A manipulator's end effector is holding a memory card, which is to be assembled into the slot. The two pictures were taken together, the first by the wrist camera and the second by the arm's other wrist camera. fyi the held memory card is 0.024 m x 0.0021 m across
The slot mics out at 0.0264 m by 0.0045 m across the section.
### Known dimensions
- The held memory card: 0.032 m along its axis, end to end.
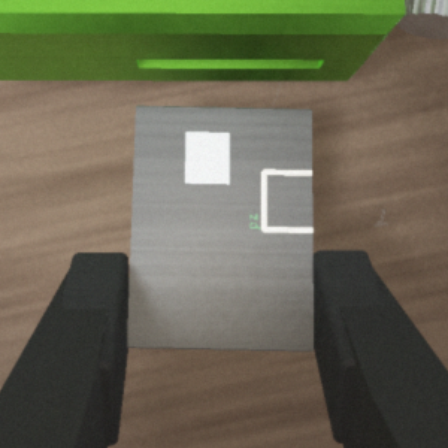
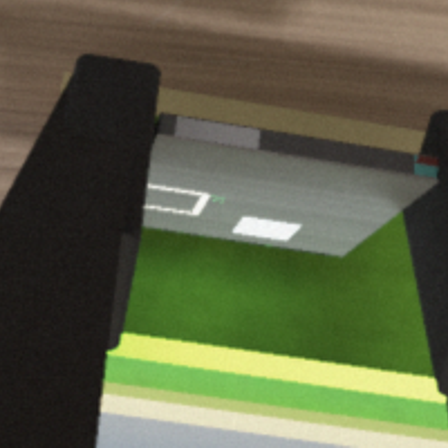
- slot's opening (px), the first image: [229, 64]
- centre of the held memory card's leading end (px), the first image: [223, 108]
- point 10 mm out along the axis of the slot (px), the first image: [230, 132]
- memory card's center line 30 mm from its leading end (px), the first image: [220, 333]
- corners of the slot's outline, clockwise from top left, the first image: [136, 59], [324, 60], [318, 68], [138, 68]
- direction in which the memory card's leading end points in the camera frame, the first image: [0.02, -0.98, 0.18]
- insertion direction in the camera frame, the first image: [0.00, -0.98, 0.18]
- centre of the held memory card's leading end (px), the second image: [235, 230]
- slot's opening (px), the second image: [219, 218]
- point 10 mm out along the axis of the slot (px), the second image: [232, 196]
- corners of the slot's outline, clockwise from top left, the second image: [108, 181], [332, 216], [329, 255], [101, 220]
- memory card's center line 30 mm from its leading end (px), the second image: [296, 153]
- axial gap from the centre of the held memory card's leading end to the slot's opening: 7.1 mm
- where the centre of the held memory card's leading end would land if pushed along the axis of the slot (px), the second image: [225, 244]
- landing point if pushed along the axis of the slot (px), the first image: [223, 58]
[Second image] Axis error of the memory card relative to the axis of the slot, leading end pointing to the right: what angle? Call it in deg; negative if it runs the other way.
-1
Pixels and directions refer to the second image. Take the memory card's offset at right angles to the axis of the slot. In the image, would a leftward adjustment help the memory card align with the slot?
Yes
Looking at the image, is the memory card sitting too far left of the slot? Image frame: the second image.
No
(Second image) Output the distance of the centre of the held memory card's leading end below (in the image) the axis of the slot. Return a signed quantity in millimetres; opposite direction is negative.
2.9
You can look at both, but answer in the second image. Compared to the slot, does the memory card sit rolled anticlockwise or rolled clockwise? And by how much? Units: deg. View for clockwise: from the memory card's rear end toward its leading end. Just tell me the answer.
anticlockwise, 1 degree
